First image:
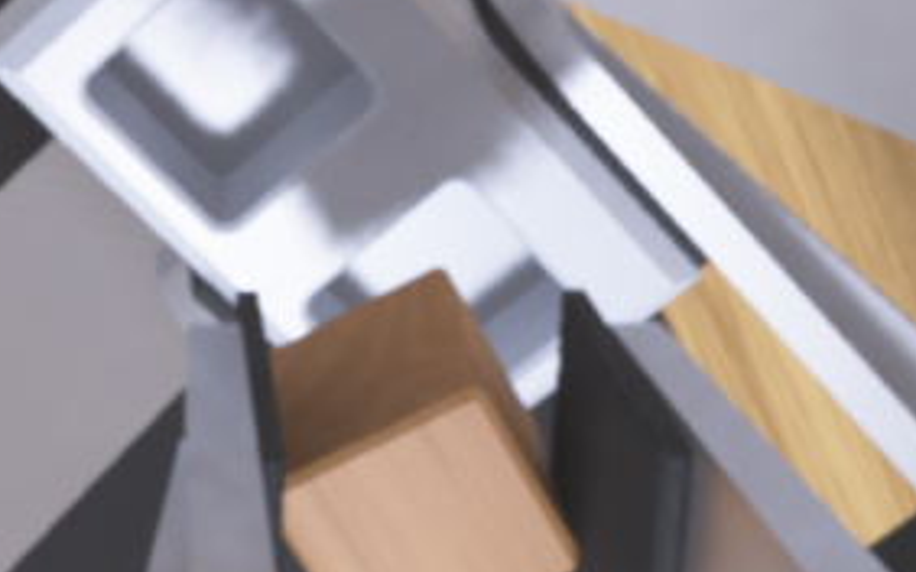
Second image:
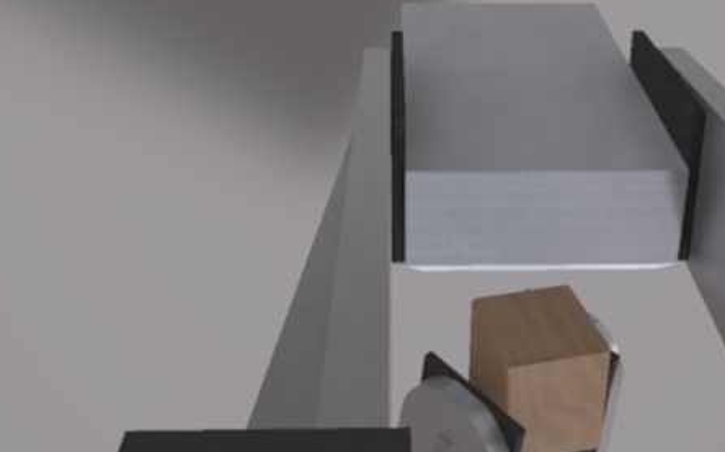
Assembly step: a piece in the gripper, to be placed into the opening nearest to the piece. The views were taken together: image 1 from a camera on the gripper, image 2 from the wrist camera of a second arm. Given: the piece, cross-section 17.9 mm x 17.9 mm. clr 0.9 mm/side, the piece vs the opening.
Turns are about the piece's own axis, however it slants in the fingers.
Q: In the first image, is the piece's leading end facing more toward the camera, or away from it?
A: away
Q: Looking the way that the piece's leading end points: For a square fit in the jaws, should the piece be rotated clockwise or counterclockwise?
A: clockwise
